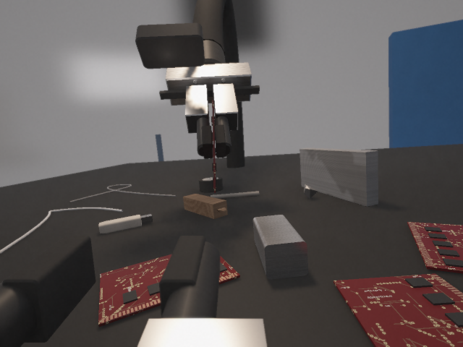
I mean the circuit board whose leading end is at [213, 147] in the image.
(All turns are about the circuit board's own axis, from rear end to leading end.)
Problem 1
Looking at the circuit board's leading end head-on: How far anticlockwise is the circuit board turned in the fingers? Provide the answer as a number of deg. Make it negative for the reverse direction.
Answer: -3
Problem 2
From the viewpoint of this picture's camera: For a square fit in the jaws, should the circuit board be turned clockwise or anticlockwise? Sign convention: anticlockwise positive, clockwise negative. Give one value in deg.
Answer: 3
